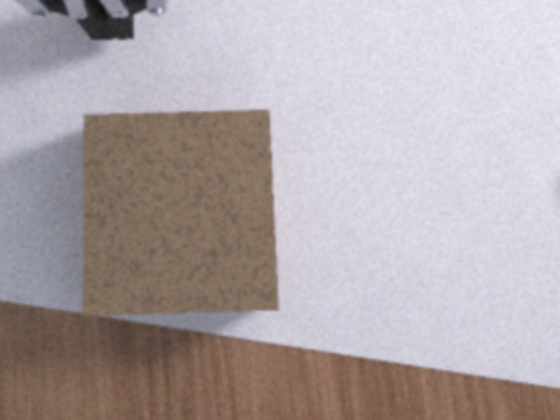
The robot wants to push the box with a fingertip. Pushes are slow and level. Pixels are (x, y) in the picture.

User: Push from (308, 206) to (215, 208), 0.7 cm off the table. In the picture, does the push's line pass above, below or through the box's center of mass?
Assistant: Through it

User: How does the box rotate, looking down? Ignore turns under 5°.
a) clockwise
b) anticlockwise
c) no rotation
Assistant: c
